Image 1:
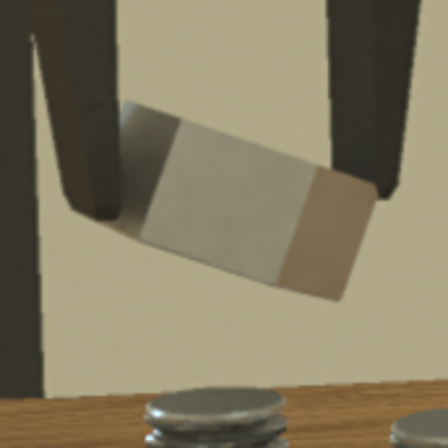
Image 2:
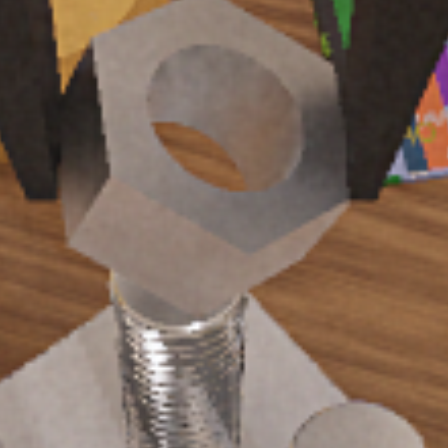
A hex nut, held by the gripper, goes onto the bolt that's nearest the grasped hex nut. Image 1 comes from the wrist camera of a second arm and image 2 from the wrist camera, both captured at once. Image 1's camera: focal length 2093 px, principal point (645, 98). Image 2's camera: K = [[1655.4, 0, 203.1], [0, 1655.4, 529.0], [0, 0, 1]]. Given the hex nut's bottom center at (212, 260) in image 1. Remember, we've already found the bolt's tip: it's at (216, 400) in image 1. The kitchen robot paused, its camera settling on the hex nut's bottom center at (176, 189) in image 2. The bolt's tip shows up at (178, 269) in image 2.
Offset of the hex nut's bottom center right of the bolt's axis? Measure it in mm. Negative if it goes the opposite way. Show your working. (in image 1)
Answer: Bottom at (212, 260), bolt at (216, 400)
Gap along the axis ≈ 15.6 mm
Pushed straight on, it lands at (216, 400)
Its miss has a component of 0.1 px right
Scale that way ≈ 9.23 px/mm
Offset = 0.1 / 9.23 = 0.0 mm
So: 0.0

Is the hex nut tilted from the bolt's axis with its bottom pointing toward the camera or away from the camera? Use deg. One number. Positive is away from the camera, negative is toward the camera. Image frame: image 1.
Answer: -5

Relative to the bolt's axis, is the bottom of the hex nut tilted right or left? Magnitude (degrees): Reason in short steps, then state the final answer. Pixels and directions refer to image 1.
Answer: Bottom at (212, 260)
10 mm back along its center line: (243, 174)
If it were straight, that would be at (210, 169)
The difference has a component of 33.2 px right
At about 9.26 px/mm, that's 33.2 / 9.26 = 3.6 mm
Its rear end leans asin(3.6 / 10) = 21° that way, so its bottom points left
So: left, 21°

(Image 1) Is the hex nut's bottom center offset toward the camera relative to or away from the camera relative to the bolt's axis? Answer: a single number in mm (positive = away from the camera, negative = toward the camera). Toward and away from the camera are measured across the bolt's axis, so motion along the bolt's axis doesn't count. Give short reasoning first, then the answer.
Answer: Image 1: bottom at (212, 260), bolt at (216, 400)
Image 2: bottom at (176, 189), bolt at (178, 269)
Let g be the gap along the axis, d the offset away from image 1's camera, and s the offset to the right in image 1
s ≈ 0.0 mm
In image 1 it looks 15.3 mm out along the axis: 0.98 g + 0.21 d = 15.3
In image 2 it looks 8.1 mm out along the axis: 0.52 g + 0.81 d - 0.27 s = 8.1
Solving: g = 15.6 mm, d = 0.0 mm
So: 0.0
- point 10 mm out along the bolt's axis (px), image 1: (213, 310)
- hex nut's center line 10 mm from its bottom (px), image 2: (213, 137)
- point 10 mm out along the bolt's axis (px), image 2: (177, 220)
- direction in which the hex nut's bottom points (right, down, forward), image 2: [-0.37, 0.33, 0.87]
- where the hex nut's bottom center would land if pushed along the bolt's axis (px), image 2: (178, 269)
